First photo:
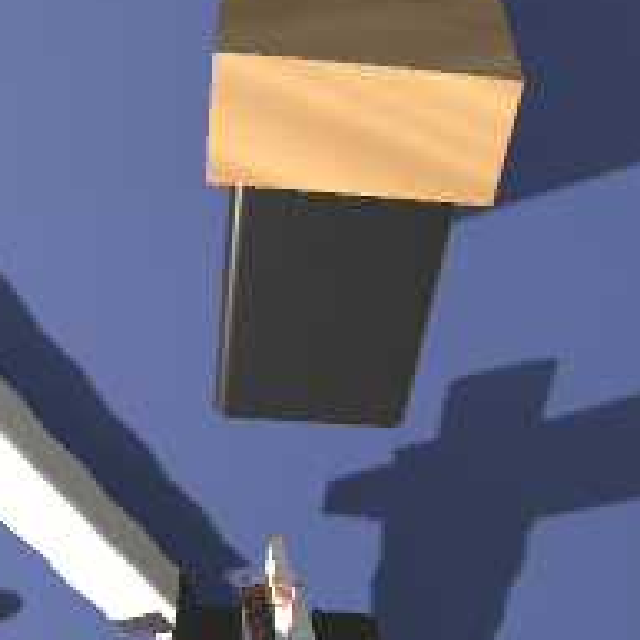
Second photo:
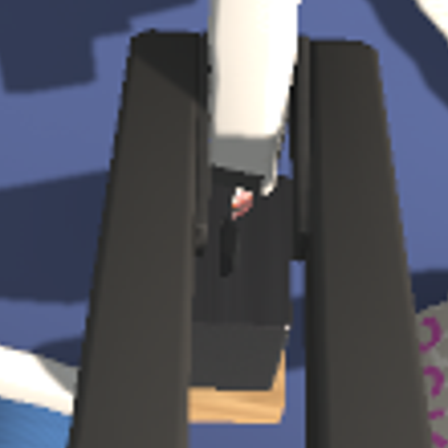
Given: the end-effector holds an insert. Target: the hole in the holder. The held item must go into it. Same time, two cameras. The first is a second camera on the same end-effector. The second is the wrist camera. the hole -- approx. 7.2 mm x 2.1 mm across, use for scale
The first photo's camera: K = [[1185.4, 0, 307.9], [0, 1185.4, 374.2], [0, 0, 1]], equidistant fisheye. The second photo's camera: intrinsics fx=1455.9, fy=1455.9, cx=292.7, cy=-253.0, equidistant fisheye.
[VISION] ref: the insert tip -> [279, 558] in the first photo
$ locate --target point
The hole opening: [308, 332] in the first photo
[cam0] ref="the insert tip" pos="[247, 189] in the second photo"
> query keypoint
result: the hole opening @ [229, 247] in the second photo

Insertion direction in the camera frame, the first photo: [0.11, -0.68, -0.73]
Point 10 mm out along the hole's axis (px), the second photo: [236, 208]
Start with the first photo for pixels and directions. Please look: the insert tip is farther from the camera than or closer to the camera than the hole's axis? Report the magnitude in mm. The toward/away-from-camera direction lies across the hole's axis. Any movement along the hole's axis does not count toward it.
Closer, 4.4 mm
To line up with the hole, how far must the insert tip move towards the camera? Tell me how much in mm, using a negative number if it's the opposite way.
-4.4
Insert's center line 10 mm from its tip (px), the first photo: [276, 617]
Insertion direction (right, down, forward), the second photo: [-0.11, 0.68, 0.72]
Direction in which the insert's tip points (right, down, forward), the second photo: [-0.05, 0.69, 0.72]
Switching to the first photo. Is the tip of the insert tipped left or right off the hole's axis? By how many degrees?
Left, 3°
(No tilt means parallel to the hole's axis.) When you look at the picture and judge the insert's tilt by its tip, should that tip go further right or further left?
The tip should go further right.
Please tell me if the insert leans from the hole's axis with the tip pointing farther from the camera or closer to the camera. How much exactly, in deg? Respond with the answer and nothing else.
Closer, 1°
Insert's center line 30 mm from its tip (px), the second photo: [256, 12]
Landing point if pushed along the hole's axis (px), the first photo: [307, 375]
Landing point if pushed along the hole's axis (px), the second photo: [229, 284]
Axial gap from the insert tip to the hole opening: 23.6 mm
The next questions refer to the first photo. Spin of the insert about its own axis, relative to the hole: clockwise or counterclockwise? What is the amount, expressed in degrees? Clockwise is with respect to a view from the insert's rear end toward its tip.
Clockwise, 12°
